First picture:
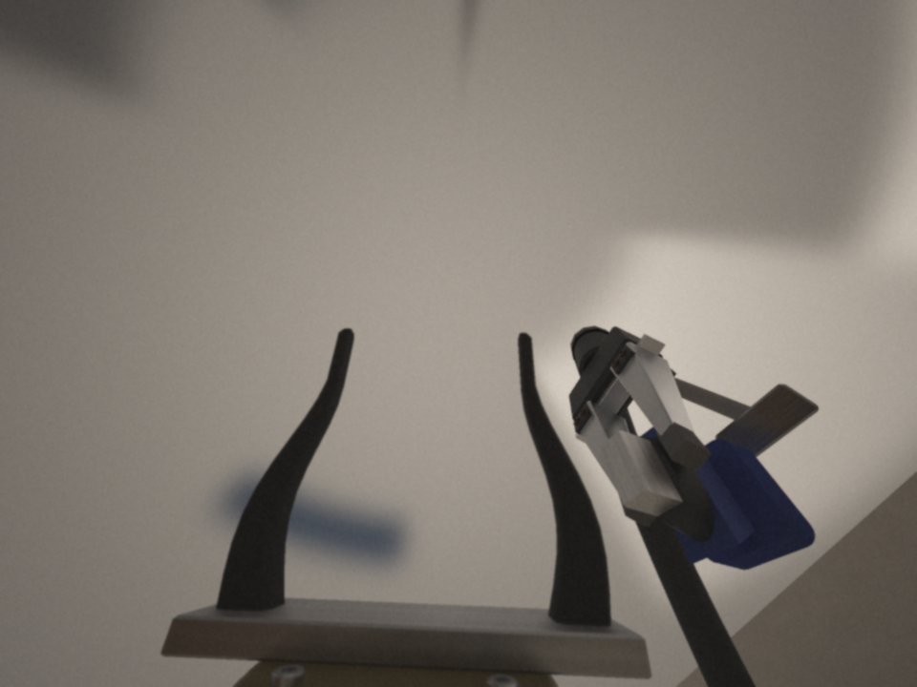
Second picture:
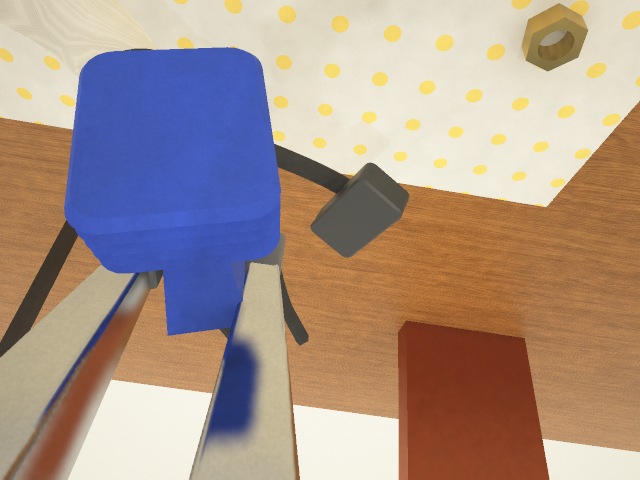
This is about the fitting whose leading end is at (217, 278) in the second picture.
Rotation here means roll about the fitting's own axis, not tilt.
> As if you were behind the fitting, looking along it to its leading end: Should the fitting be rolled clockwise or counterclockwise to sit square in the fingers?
Clockwise

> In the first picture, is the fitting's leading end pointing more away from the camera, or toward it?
Toward
